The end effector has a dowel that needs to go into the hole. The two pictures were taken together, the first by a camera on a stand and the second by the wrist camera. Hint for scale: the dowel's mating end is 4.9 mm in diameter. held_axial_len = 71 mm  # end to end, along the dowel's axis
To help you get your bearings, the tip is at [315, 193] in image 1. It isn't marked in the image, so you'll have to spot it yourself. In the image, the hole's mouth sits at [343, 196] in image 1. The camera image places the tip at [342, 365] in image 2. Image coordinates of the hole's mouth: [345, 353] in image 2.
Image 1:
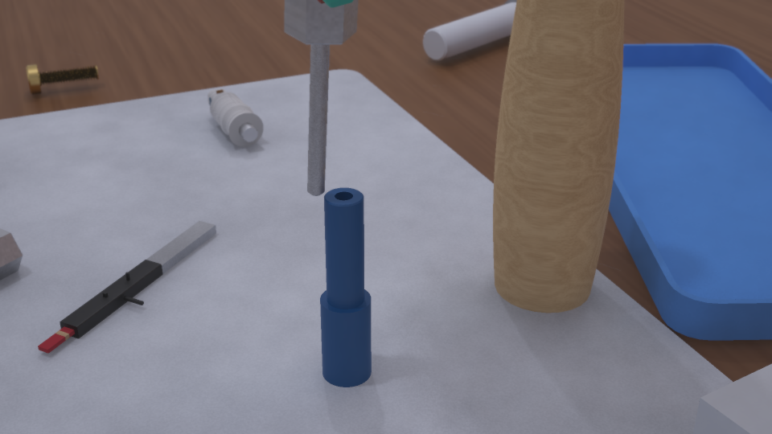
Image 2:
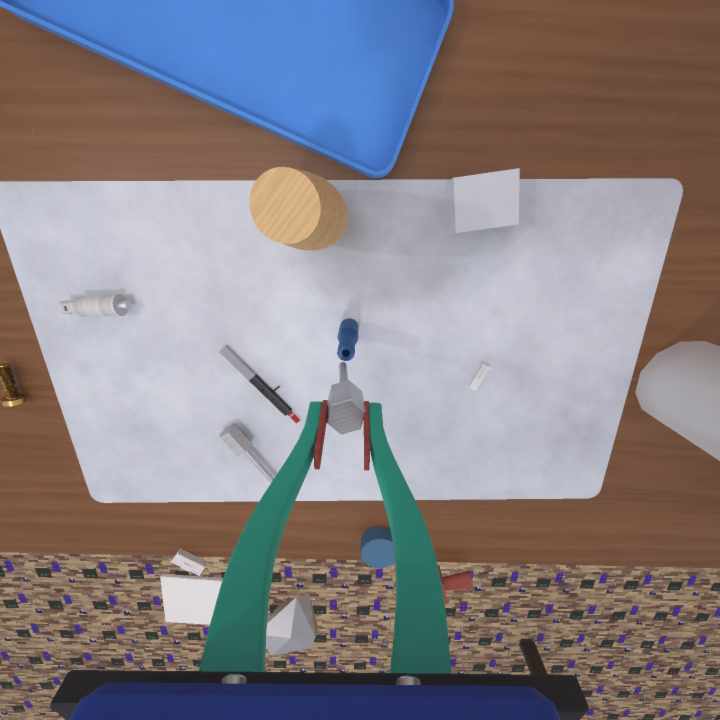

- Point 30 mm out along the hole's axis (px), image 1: [342, 97]
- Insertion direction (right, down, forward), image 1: [-0.01, 0.88, 0.48]
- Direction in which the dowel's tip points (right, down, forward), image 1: [-0.06, 0.85, 0.53]
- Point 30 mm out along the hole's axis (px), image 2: [343, 370]
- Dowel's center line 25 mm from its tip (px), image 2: [343, 379]
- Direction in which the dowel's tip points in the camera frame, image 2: [-0.08, -0.31, 0.95]
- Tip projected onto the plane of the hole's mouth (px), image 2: [343, 364]
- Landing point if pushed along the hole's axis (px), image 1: [316, 197]
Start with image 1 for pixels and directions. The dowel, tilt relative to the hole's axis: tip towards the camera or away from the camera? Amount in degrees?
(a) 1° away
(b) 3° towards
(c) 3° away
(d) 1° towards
c
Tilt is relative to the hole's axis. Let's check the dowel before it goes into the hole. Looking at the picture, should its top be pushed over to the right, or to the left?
Left
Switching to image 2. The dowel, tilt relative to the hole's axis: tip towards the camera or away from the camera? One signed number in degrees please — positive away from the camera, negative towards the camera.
+2
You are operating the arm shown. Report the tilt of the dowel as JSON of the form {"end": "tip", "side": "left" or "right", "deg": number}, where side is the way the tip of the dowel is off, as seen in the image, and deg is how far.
{"end": "tip", "side": "left", "deg": 4}
